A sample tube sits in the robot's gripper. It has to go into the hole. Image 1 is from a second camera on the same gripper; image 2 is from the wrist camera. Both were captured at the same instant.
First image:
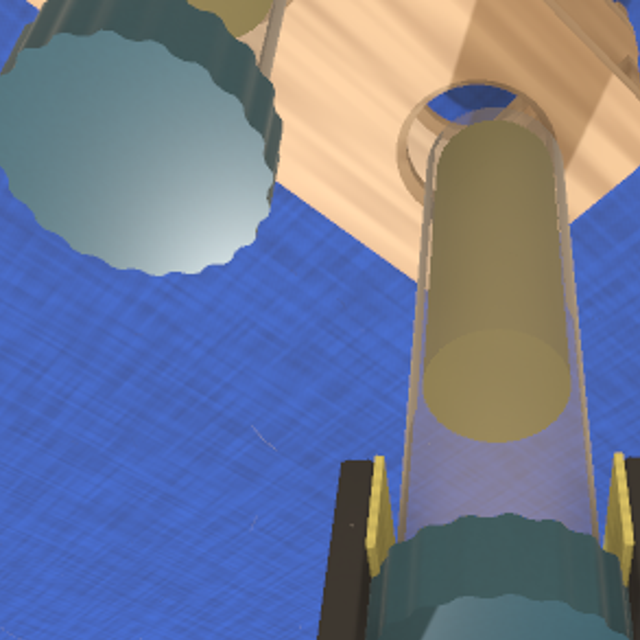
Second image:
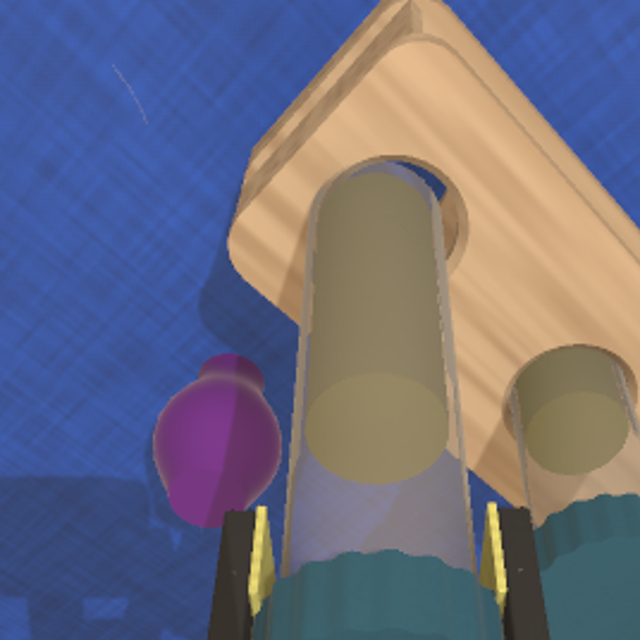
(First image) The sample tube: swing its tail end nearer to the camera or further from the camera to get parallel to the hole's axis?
further

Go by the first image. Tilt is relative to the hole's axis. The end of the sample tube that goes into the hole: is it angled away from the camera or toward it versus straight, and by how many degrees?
Away from the camera, 4.5°

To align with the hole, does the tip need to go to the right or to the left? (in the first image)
left

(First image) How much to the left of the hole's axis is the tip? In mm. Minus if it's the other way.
-3.3

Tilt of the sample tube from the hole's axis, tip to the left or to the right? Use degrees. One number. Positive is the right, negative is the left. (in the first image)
0.8

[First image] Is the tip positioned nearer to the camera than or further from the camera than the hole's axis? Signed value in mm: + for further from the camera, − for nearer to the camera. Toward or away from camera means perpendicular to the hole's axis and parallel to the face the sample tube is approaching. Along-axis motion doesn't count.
2.4

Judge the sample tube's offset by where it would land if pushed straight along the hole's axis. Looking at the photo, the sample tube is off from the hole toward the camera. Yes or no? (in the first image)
No
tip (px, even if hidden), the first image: (494, 171)
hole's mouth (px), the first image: (476, 157)
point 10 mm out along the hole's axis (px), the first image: (477, 189)
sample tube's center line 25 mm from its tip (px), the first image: (495, 247)
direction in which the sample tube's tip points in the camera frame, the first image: [0.01, -0.76, 0.66]
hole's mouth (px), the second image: (391, 232)
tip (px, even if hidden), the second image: (374, 223)
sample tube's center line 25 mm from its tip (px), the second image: (375, 295)
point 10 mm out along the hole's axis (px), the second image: (392, 256)
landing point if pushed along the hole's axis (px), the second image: (374, 221)
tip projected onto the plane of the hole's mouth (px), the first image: (494, 168)
